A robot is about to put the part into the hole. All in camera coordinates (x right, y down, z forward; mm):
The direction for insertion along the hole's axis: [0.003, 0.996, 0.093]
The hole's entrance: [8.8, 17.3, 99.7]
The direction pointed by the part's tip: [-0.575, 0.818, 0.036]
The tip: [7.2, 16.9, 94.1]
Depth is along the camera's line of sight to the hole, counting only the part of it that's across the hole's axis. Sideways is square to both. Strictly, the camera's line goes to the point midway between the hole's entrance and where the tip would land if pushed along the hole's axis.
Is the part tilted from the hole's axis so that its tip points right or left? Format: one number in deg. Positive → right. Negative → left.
-35

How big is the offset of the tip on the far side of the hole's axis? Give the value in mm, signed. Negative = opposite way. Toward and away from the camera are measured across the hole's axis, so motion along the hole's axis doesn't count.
-5.6

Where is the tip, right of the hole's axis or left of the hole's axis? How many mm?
1.1 mm left

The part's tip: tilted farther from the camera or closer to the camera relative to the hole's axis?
Closer
